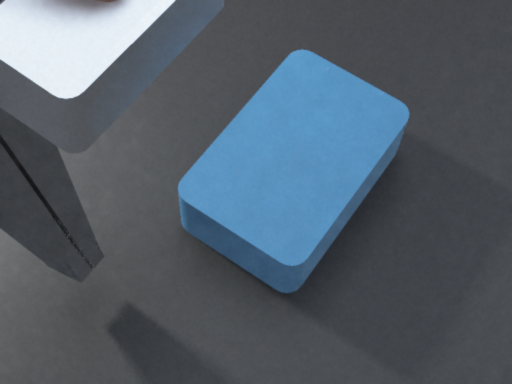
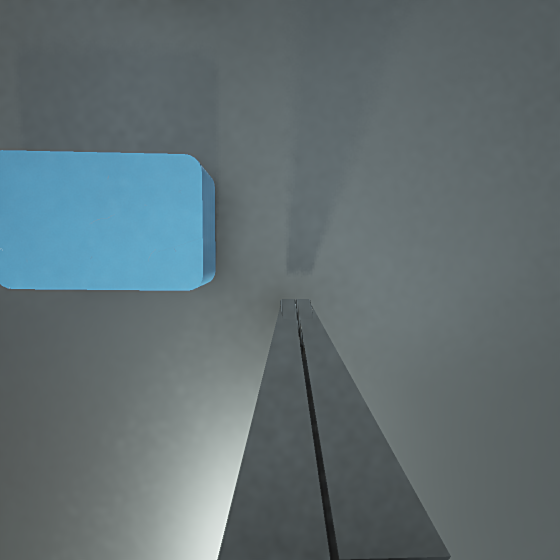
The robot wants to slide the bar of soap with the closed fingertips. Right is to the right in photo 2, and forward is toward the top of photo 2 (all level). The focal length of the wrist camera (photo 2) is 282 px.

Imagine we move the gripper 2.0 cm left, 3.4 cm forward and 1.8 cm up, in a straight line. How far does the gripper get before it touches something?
All the way

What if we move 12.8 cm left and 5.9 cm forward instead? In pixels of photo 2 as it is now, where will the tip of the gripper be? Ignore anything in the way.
(5, 188)

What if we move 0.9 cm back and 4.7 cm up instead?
(306, 381)

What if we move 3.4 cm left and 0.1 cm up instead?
(223, 318)

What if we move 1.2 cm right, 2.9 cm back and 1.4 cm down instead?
(314, 364)

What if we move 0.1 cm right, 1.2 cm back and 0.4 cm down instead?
(296, 339)

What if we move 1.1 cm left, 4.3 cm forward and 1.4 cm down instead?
(271, 227)
